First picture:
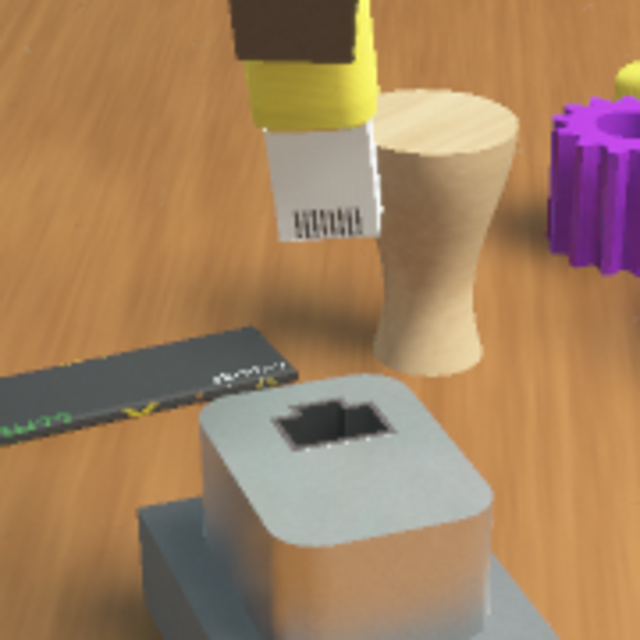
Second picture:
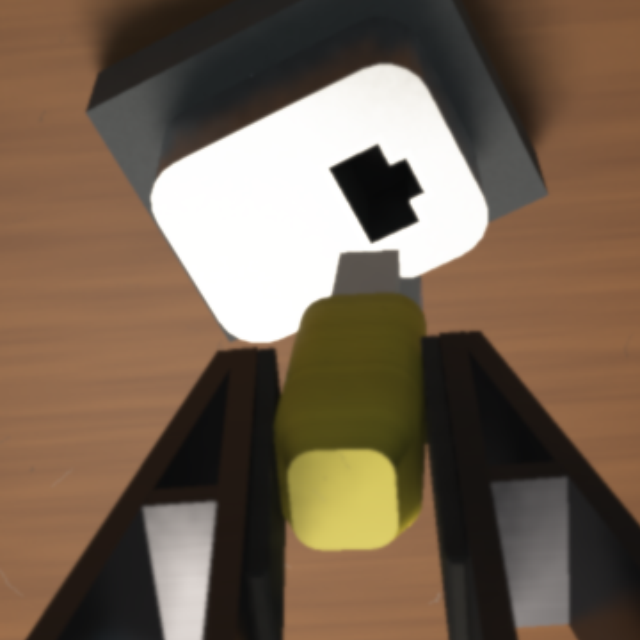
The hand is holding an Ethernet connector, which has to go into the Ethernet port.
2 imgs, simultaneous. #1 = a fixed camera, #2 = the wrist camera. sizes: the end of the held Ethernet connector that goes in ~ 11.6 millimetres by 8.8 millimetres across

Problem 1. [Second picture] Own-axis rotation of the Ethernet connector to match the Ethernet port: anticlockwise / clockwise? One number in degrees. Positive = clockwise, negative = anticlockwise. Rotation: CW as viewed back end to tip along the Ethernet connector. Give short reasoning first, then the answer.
Across its tip, its midline runs from (333,299) to (412,296)
Matched to the Ethernet port, that would run from (337,313) to (408,282)
So it's rolled about 23° clockwise
So: -23
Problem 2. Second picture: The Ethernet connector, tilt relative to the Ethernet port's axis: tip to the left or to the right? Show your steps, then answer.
Tip at (373,298)
30 mm back along its center line: (355,418)
If it were straight, that would be at (382,444)
The difference has a component of 25.4 px to the left
At about 10.51 px/mm, that's 25.4 / 10.51 = 2.4 mm
Its back end leans asin(2.4 / 30) = 5° that way, so its tip points to the right
So: right
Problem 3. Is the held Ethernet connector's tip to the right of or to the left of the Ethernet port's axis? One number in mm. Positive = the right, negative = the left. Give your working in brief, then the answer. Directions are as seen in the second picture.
Tip at (373,298), Ethernet port at (374,194)
Gap along the axis ≈ 27.3 mm
Pushed straight in, it lands at (366,196)
Its miss has a component of 8.3 px to the left
Scale that way ≈ 8.04 px/mm
Offset = 8.3 / 8.04 = 1.0 mm
So: -1.0
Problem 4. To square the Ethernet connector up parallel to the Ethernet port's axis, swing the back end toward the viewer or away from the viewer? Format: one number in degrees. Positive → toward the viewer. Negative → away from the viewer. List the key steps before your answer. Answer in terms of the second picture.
Tip at (373,298)
30 mm back along its center line: (355,418)
If it were straight, that would be at (382,444)
The difference has a component of 26.2 px toward the viewer
At about 8.86 px/mm, that's 26.2 / 8.86 = 3.0 mm
Its back end leans asin(3.0 / 30) = 6° that way, so its tip points away from the viewer
So: -6
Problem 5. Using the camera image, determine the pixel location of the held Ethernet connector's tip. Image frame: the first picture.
(331,226)
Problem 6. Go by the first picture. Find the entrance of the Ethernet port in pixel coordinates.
(333,425)
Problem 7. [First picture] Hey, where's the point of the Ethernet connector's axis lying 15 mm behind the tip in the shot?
(316,107)
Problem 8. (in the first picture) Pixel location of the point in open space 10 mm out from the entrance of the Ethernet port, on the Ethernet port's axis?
(332,354)
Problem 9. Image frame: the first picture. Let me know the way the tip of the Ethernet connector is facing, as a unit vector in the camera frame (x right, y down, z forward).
[0.04, 0.77, 0.63]
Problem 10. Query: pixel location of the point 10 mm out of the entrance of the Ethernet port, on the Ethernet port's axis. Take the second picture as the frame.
(377,229)
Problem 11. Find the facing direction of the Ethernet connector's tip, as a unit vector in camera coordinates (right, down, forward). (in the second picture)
[0.12, -0.43, 0.89]
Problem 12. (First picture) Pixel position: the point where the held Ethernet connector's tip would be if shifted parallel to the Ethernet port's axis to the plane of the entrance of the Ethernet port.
(333,429)
